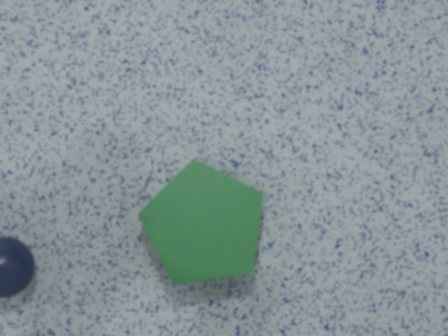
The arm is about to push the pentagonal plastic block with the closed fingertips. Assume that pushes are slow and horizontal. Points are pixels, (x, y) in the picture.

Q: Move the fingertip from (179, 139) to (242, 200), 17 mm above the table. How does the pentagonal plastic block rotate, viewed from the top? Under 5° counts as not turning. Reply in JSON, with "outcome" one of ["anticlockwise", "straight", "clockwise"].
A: {"outcome": "clockwise"}
